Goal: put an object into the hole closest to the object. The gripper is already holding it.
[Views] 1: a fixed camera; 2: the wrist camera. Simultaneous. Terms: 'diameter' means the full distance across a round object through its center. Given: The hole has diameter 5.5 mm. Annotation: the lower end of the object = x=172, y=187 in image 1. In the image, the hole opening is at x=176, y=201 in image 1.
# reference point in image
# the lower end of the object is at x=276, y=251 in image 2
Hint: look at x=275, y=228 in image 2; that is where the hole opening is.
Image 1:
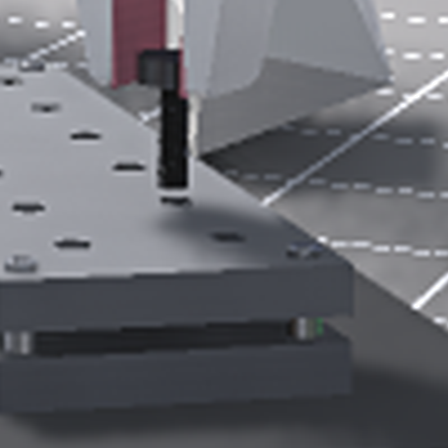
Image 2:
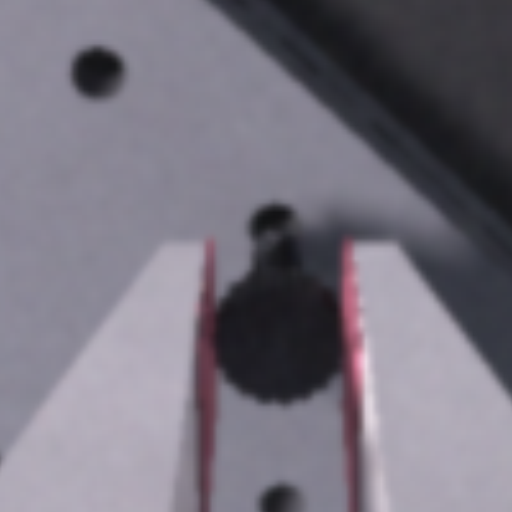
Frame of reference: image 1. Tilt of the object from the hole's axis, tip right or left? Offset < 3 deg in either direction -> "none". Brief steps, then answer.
Tip at x=172, y=187
20 mm back along its center line: x=175, y=58
If it were straight, that would be at x=173, y=58
The difference has a component of 2.1 px right
At about 6.52 px/mm, that's 2.1 / 6.52 = 0.3 mm
Its tail end leans asin(0.3 / 20) = 1° that way, so its tip points left
Final answer: none

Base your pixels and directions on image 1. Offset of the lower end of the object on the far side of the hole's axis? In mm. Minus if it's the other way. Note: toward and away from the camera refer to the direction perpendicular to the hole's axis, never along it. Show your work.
Image 1: tip at x=172, y=187, hole at x=176, y=201
Image 2: tip at x=276, y=251, hole at x=275, y=228
Let g be the gap along the axis, d the offset away from image 1's camera, and s the offset to the right in image 1
s ≈ -0.6 mm
In image 1 it looks 2.1 mm out along the axis: 0.97 g + 0.23 d = 2.1
In image 2 it looks 2.3 mm out along the axis: 0.41 g - 0.81 d - 0.43 s = 2.3
Solving: g = 2.5 mm, d = -1.3 mm
Final answer: -1.3
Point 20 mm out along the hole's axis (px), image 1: x=176, y=73
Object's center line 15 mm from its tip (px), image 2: x=278, y=318
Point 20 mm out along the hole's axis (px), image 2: x=275, y=319
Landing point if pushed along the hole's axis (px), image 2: x=276, y=241
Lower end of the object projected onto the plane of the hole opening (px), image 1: x=172, y=202
